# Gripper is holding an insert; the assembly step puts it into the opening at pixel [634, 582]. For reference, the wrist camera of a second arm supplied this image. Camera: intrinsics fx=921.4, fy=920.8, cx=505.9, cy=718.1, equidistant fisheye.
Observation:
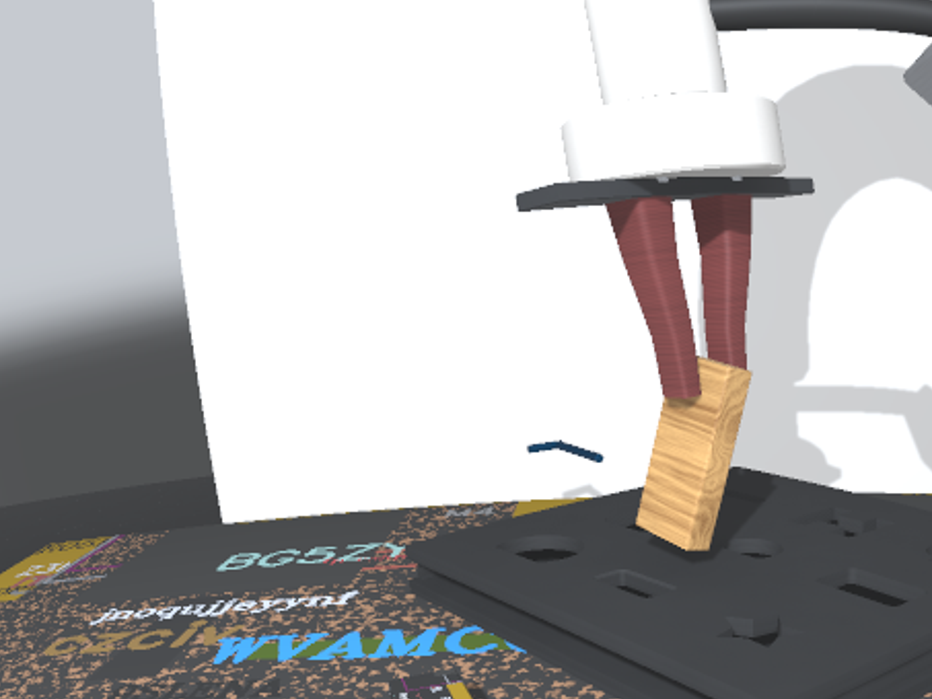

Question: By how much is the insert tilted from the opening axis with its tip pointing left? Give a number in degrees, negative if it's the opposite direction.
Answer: +15
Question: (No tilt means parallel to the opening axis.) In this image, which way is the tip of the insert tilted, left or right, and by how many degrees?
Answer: Left, 15 degrees
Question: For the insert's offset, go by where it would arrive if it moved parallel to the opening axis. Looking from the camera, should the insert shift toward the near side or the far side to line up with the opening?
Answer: Near side
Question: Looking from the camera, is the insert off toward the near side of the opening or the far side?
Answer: Far side
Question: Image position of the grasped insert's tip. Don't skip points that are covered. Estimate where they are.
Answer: (671, 536)
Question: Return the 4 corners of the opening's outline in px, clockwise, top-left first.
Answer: (593, 577), (622, 569), (676, 588), (646, 597)
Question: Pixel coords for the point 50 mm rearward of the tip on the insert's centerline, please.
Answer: (703, 400)
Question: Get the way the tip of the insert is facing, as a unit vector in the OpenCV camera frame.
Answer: [-0.17, 0.87, 0.46]
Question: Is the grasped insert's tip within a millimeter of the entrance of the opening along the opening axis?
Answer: no
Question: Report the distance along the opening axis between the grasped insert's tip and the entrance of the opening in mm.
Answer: 11 mm
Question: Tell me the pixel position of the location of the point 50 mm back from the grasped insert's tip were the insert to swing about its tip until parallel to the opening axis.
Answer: (666, 397)
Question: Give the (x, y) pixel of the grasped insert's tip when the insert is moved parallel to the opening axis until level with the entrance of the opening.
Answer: (672, 564)
